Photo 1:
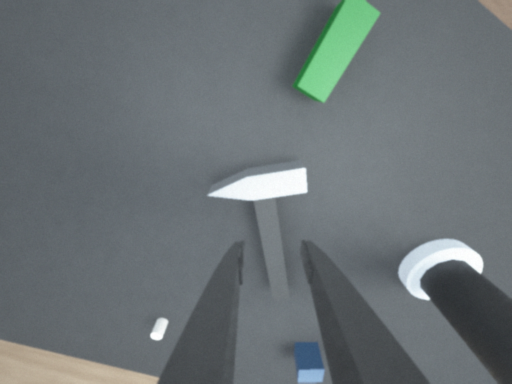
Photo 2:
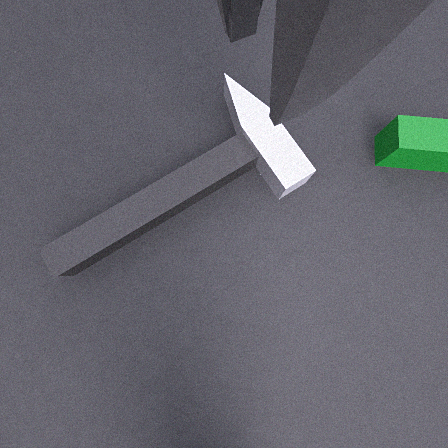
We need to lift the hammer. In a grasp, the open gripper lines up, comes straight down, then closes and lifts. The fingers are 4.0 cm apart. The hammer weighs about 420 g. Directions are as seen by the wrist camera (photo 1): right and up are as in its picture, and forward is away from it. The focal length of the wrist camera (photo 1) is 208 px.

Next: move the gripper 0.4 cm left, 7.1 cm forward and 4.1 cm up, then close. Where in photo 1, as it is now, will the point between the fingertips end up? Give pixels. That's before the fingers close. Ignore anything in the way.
(263, 190)

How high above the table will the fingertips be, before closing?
1.1 cm

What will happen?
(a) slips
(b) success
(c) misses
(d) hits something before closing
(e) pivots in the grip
d

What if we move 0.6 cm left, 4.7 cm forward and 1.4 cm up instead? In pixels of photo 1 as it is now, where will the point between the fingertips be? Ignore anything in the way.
(262, 218)

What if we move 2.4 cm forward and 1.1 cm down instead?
(270, 252)
